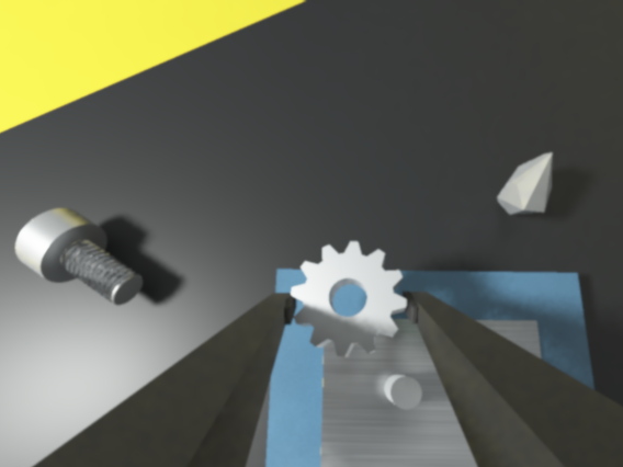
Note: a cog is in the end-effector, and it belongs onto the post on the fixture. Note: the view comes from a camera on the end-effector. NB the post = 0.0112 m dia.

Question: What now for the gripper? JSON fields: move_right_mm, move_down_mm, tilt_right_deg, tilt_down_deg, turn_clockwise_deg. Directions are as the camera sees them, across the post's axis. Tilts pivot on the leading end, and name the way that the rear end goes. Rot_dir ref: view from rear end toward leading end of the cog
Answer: {"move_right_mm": 19.9, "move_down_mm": 30.6, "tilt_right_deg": 6, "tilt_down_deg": -1, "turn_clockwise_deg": 0}
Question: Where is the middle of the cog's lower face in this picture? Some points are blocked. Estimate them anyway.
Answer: (350, 301)
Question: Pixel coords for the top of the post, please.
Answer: (406, 392)
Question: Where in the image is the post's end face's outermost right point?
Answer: (421, 392)
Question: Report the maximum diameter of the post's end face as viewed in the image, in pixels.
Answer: 33 px
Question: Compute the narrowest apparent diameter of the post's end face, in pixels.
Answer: 31 px
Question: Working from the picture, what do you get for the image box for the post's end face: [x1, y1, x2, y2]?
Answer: [390, 376, 421, 409]
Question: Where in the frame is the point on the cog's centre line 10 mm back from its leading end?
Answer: (348, 297)
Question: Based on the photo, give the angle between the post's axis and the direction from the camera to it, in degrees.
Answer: 10°
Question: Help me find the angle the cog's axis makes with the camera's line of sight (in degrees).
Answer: 9°
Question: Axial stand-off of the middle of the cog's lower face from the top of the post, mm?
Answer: Hard to tell from nearly end-on: about 8 to 24 mm. A look from the side would settle it.
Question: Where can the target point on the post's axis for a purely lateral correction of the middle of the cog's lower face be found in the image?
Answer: (412, 396)
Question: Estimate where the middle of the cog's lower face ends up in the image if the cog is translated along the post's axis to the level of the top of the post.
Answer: (349, 307)
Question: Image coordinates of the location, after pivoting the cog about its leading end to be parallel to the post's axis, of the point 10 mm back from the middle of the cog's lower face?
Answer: (351, 297)
